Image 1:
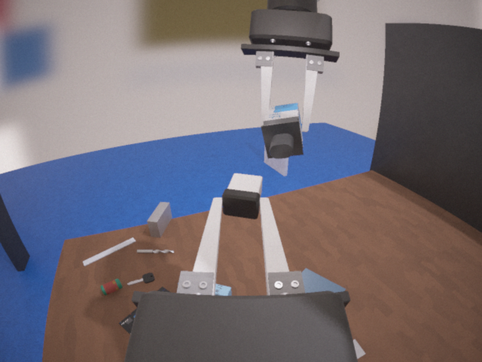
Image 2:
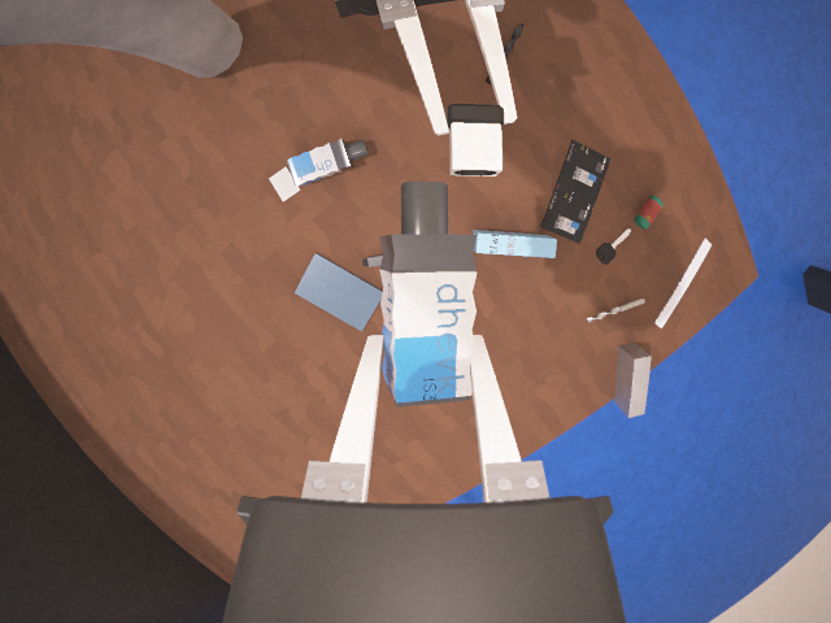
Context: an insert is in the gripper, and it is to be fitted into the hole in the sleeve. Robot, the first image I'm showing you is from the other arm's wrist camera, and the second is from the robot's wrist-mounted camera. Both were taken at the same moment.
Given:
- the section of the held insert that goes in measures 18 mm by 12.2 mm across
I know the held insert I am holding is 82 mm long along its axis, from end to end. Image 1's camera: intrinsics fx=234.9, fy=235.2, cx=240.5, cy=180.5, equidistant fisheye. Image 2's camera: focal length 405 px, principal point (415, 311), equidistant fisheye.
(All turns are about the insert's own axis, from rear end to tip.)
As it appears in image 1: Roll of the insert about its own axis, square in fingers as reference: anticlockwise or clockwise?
anticlockwise
